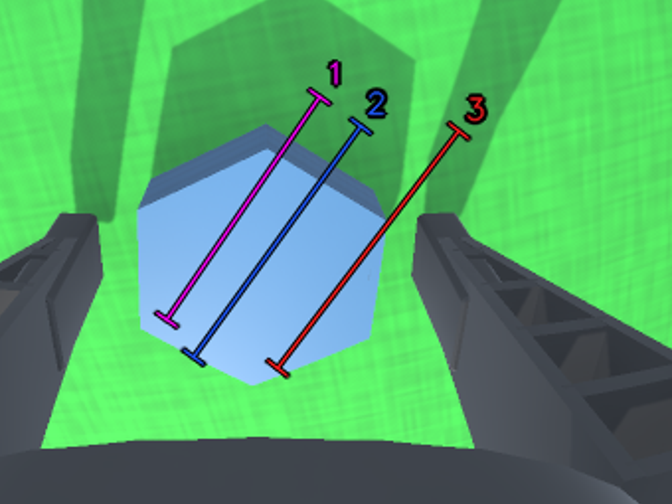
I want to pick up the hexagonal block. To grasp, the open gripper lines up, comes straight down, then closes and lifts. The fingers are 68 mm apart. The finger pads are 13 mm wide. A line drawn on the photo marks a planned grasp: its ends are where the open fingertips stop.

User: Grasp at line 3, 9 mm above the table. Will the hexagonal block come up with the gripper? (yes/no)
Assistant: no
